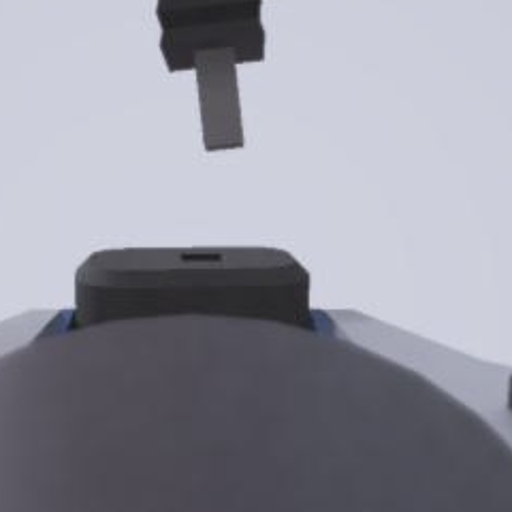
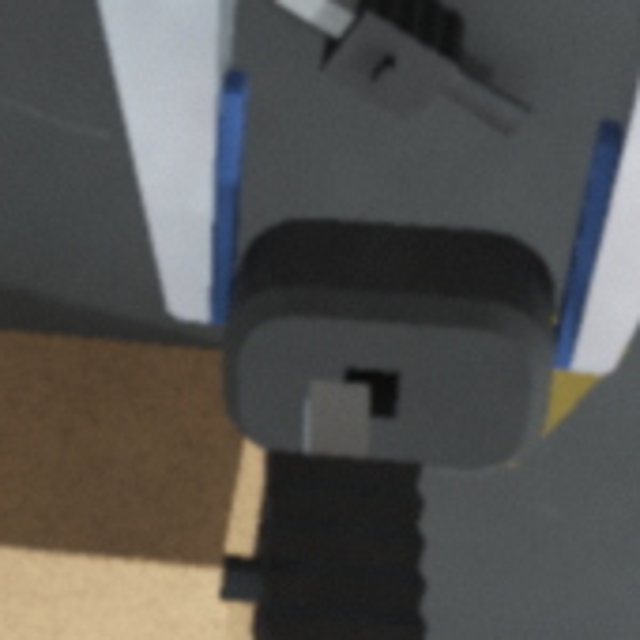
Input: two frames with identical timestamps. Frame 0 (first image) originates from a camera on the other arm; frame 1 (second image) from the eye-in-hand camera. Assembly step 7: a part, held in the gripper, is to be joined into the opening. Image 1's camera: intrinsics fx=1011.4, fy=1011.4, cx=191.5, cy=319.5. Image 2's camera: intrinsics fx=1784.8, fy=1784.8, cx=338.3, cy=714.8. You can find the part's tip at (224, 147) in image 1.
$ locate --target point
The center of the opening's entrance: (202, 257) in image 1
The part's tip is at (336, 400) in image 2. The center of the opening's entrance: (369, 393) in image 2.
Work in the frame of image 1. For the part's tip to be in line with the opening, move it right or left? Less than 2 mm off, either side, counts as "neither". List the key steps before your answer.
Tip at (224, 147), opening at (202, 257)
Gap along the axis ≈ 18.2 mm
Pushed straight in, it lands at (223, 272)
Its miss has a component of 21.7 px right
Scale that way ≈ 6.54 px/mm
Offset = 21.7 / 6.54 = 3.3 mm
Final answer: Left

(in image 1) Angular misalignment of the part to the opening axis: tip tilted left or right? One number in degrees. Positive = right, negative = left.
6

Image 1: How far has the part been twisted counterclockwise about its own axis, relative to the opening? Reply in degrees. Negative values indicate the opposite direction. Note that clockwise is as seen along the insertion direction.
-7

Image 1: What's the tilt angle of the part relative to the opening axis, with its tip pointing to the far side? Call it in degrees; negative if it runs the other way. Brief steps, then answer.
If it were straight, the part would be seen about 86° from end-on
It's seen about 98° from end-on
Its tail end leans 98 - 86 = 12° to the far side, so its tip points to the near side
Final answer: -12

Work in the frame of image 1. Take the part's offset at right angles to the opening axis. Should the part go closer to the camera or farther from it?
Farther
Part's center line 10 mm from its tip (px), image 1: (217, 77)
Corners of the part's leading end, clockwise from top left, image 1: (203, 146), (244, 141), (244, 147), (205, 152)
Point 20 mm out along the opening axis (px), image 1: (202, 129)
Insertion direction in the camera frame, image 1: [0.00, 0.97, 0.24]
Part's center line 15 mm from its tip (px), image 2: (335, 524)
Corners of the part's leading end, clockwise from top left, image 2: (310, 379), (368, 384), (360, 421), (304, 416)
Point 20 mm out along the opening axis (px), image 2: (353, 510)
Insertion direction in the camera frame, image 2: [0.09, -0.73, 0.68]
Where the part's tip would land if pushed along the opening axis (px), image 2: (352, 295)

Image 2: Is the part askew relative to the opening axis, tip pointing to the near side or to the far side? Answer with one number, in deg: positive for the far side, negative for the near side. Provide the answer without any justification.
-13

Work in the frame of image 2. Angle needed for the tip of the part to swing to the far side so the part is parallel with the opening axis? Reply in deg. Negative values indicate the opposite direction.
13

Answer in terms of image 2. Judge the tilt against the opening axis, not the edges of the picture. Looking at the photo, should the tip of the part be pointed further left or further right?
It should be pointed further right.

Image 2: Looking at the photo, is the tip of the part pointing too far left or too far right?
It's pointing too far left.
